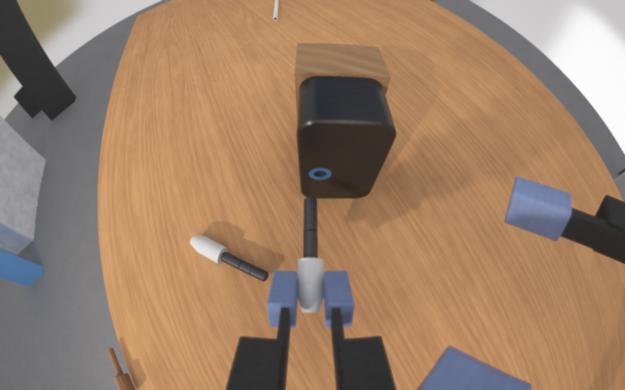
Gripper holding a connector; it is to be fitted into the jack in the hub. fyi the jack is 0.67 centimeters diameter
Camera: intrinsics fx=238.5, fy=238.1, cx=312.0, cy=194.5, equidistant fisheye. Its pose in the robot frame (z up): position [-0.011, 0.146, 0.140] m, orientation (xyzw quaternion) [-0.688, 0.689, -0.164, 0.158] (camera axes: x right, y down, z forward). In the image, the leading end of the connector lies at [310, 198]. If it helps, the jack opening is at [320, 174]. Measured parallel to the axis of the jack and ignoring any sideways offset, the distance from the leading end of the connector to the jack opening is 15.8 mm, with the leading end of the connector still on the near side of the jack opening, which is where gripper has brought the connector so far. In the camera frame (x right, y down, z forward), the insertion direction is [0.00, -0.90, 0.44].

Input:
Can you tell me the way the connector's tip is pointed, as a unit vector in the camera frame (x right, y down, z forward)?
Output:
[0.00, -0.90, 0.44]
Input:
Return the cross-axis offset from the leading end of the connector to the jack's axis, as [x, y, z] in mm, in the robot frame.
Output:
[0.0, -5.1, -3.4]
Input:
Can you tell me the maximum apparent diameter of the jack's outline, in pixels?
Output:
13
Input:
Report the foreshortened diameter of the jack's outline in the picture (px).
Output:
7
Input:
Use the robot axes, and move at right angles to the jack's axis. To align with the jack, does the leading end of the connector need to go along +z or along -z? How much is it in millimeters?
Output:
3 mm -z
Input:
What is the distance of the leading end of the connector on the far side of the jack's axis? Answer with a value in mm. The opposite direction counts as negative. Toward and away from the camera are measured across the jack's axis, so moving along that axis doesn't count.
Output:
-3
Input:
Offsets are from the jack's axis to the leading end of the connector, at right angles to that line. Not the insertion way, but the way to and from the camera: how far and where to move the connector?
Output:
3 mm farther from the camera
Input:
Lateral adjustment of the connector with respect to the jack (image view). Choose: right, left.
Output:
Right
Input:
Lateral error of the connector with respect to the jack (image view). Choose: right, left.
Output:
Left
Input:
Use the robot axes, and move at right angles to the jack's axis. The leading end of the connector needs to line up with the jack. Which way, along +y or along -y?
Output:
-y
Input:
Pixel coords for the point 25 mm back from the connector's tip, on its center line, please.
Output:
[310, 249]
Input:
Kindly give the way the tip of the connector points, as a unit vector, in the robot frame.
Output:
[1.00, 0.00, 0.00]
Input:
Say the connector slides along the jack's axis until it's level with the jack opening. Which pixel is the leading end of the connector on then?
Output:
[310, 170]
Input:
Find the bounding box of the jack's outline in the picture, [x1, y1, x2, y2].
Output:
[313, 170, 326, 177]
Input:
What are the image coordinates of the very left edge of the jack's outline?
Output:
[313, 174]
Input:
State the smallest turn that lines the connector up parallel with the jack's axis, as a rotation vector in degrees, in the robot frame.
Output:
[0, 0, 0]
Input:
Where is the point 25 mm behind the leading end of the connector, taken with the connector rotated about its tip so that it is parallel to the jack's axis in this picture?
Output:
[310, 249]
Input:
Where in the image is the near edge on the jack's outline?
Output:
[320, 170]
